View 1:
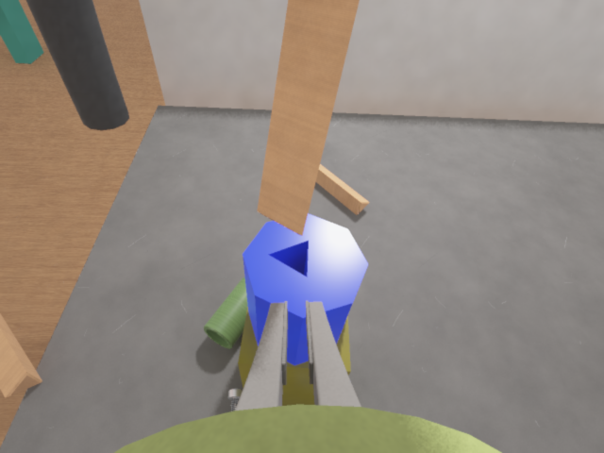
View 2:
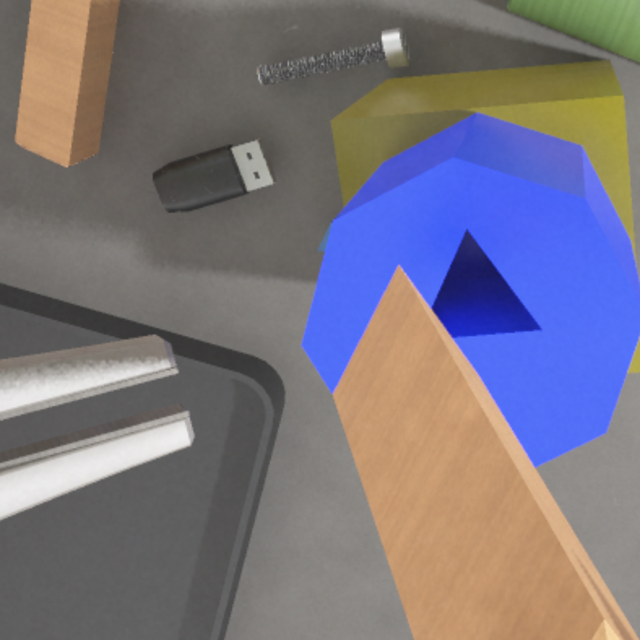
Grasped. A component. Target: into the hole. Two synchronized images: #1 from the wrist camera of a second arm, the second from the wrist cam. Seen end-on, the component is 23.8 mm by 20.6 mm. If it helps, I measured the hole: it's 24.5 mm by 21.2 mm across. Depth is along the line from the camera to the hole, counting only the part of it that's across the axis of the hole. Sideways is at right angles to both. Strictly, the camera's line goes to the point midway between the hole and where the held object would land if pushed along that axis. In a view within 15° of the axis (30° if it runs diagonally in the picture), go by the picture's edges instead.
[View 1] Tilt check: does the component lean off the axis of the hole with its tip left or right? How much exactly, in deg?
left, 6°
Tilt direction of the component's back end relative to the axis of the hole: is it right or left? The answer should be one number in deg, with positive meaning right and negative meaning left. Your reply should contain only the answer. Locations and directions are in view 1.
6
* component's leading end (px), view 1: (288, 220)
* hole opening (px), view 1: (294, 256)
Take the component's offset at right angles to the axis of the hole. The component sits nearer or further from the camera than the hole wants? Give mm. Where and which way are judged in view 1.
Nearer, 9 mm.
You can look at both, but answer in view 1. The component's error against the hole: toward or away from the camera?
Toward
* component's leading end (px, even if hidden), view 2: (402, 342)
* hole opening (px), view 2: (475, 300)
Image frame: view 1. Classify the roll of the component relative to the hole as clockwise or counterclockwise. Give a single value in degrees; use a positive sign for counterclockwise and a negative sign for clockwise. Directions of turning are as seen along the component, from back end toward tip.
-4
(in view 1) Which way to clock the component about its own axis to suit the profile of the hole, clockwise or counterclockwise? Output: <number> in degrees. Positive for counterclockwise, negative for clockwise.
4
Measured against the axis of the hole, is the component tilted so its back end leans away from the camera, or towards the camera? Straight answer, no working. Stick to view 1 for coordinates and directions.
away
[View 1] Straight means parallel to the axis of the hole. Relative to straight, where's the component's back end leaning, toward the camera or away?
It's leaning away from the camera.
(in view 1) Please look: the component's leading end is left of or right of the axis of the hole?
left
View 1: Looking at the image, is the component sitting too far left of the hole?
Yes
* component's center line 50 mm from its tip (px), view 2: (477, 491)
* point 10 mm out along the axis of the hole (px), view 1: (295, 245)
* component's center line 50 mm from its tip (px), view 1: (313, 98)
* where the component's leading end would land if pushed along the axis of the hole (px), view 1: (285, 269)
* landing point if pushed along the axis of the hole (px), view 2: (428, 281)
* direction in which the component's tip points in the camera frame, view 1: [-0.20, 0.84, 0.51]
